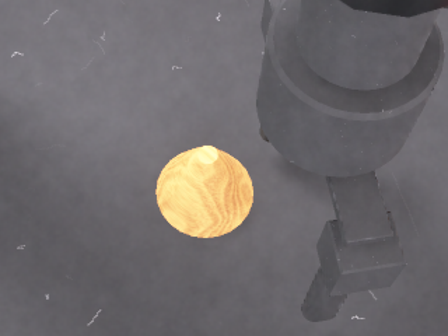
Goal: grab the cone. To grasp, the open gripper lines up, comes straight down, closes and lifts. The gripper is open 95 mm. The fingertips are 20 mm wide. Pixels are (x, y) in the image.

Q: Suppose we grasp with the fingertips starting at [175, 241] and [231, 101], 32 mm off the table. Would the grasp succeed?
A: Yes
